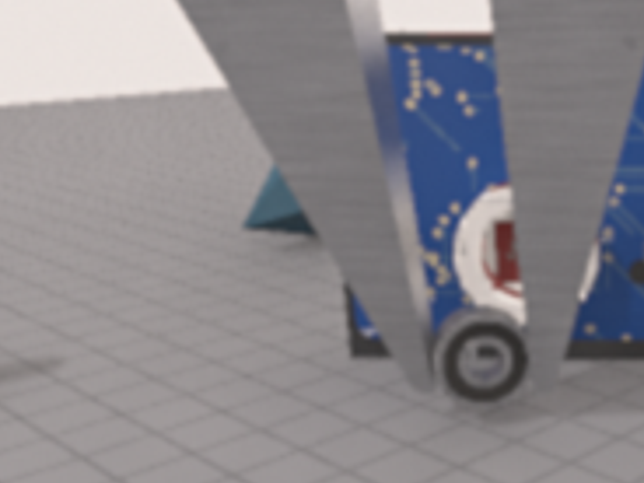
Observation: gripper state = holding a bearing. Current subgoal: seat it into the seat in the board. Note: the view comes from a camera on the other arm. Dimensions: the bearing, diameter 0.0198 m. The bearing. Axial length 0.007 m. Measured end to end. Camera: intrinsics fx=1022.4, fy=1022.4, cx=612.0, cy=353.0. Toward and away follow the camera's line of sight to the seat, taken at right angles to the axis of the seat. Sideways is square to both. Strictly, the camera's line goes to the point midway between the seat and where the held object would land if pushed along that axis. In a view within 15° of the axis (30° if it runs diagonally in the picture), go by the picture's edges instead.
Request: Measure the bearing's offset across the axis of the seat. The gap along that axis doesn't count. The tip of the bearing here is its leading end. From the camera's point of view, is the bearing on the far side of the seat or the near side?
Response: The far side

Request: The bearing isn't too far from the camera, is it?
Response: Yes, it is.

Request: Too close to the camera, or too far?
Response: Too far.

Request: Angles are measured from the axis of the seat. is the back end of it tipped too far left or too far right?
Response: right

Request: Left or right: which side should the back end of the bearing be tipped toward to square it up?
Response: Left
